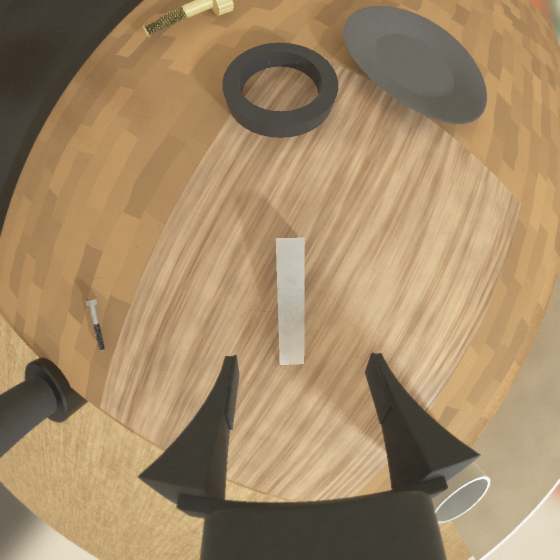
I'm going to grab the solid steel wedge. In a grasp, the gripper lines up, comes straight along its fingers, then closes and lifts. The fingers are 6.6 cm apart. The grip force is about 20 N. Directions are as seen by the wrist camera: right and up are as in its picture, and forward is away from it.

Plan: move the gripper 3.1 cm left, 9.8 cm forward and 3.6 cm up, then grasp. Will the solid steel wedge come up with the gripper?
No.
